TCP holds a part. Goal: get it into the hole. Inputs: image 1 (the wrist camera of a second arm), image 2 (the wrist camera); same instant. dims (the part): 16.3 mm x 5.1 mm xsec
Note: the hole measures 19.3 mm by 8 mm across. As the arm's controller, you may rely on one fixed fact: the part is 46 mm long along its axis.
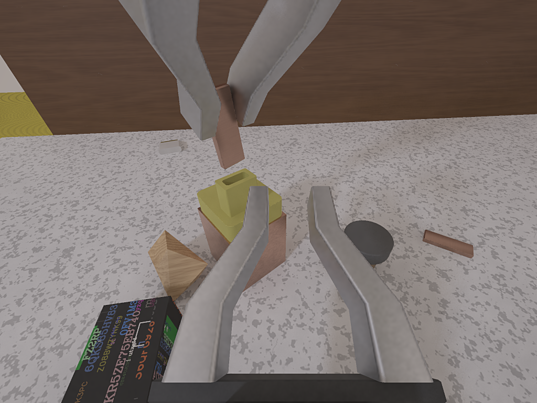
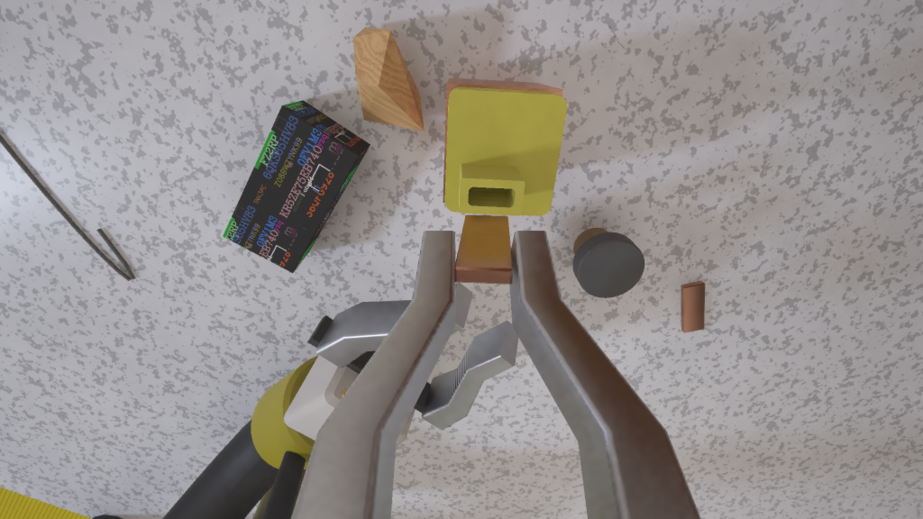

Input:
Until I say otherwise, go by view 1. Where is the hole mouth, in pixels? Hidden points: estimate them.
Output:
(235, 178)
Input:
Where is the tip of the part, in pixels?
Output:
(233, 163)
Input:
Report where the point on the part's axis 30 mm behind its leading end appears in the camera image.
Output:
(221, 117)
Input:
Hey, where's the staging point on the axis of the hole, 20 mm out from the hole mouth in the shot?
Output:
(232, 152)
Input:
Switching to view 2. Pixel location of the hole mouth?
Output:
(491, 197)
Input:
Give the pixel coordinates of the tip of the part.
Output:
(486, 221)
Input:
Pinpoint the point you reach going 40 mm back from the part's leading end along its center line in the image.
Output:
(483, 267)
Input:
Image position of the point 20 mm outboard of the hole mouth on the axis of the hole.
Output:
(495, 214)
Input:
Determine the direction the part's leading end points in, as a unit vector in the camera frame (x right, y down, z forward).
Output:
[0.08, -0.43, 0.90]
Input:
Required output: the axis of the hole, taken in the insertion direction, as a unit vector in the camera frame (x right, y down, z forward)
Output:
[-0.01, -0.45, 0.89]
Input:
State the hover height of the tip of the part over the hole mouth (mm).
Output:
15.2 mm
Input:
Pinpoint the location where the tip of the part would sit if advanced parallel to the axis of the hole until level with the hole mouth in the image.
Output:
(484, 207)
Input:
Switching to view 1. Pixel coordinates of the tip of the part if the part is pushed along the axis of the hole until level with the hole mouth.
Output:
(236, 182)
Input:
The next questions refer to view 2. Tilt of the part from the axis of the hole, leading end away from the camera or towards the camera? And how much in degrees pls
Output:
Away, 3 degrees
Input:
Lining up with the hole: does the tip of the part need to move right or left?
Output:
Right
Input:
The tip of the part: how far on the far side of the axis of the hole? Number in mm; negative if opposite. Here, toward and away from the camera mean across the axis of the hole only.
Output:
+3.7
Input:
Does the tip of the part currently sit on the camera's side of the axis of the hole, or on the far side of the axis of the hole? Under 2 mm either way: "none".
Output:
Far side
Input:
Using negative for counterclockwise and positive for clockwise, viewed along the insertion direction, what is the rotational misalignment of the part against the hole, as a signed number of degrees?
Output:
-3°
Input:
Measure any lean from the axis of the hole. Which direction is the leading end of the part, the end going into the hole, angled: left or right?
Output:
right
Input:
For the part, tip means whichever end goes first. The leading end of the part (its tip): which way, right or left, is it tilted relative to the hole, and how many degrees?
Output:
Right, 5°
